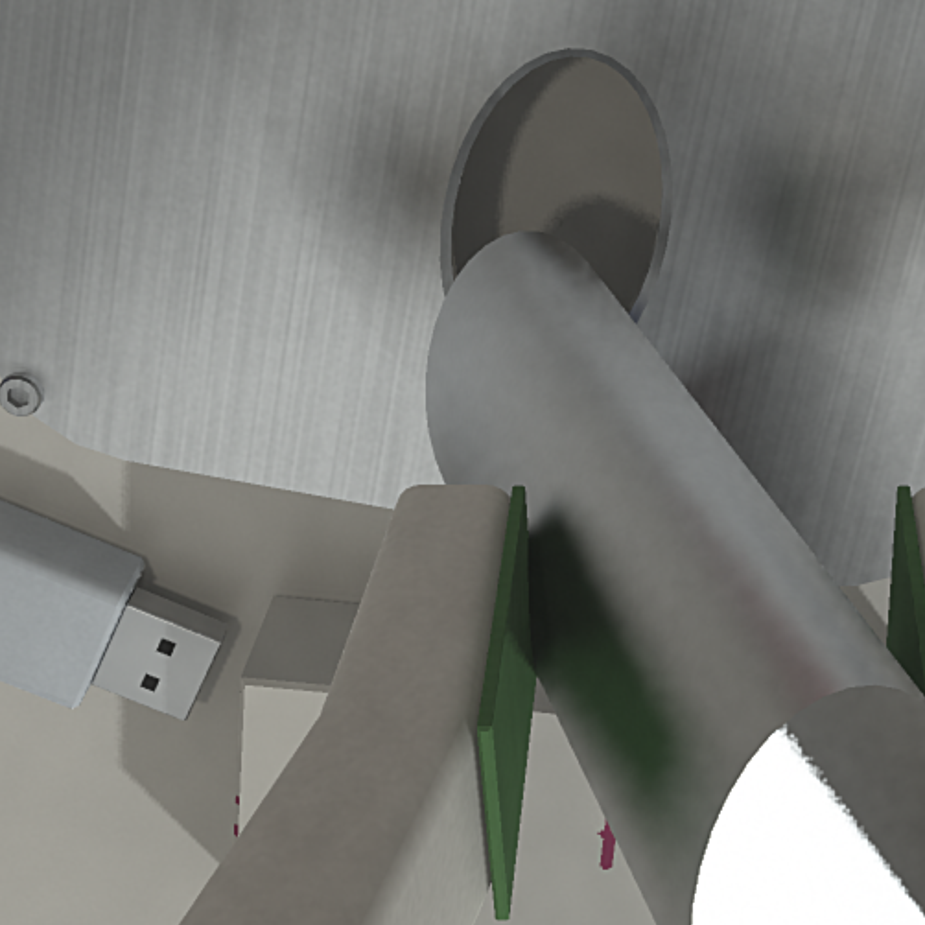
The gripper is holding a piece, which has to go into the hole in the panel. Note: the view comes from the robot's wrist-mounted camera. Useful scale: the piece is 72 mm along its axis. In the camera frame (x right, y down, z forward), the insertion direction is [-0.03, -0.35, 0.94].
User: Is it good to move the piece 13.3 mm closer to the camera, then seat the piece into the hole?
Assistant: No. Tilt the piece's tail end 20 degrees left, pivoting on its tip. Turn it 13 degrees clockwise, as seen from its tail end. Then make that move, and slide it straight in.
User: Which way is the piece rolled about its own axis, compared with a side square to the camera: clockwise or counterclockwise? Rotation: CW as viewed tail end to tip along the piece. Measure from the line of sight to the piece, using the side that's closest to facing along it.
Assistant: Clockwise
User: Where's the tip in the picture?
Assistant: (526, 390)
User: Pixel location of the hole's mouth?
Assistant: (555, 226)
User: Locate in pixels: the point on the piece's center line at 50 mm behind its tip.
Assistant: (710, 694)
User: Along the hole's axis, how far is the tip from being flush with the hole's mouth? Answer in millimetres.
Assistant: 11.3 mm
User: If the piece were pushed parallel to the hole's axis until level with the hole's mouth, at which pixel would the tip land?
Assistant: (533, 348)
